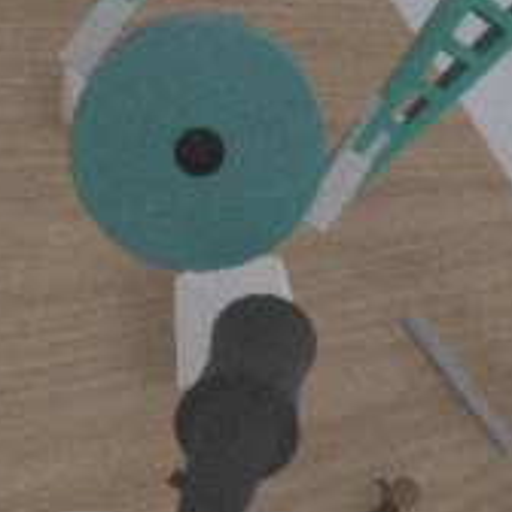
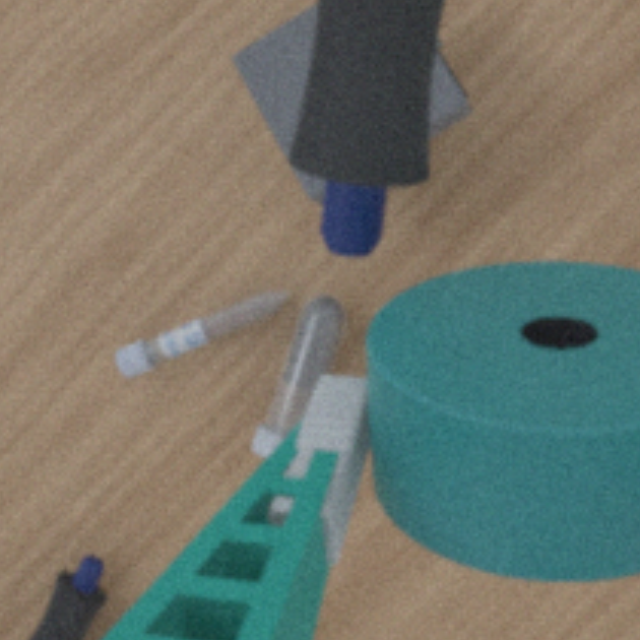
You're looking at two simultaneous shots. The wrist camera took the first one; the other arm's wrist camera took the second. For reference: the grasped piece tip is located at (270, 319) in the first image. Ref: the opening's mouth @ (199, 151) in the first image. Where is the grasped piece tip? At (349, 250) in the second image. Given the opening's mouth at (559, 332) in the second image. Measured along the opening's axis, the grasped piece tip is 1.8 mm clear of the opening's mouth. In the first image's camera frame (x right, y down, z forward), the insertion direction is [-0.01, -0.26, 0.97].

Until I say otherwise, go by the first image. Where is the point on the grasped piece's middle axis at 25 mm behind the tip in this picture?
(254, 373)

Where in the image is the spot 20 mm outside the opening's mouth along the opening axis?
(195, 180)

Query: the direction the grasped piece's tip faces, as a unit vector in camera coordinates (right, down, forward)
[0.13, -0.25, 0.96]

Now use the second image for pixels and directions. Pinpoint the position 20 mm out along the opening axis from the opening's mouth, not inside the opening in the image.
(564, 174)

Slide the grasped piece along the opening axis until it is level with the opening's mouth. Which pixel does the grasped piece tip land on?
(349, 262)

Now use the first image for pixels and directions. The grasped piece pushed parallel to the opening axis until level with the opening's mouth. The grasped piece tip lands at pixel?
(270, 315)

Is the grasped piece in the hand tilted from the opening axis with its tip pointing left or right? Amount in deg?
8° right

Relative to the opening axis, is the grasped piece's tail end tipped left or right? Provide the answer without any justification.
left

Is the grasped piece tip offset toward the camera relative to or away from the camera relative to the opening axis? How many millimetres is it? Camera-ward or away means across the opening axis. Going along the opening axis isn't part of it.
32.1 mm away

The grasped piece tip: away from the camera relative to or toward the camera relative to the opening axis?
away

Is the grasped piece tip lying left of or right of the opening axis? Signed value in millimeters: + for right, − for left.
13.6

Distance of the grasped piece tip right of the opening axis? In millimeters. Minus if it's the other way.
13.6

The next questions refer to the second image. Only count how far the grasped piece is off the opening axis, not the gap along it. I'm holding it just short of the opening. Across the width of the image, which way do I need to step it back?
To the right.

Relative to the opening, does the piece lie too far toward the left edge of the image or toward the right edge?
It lies too far toward the left edge.
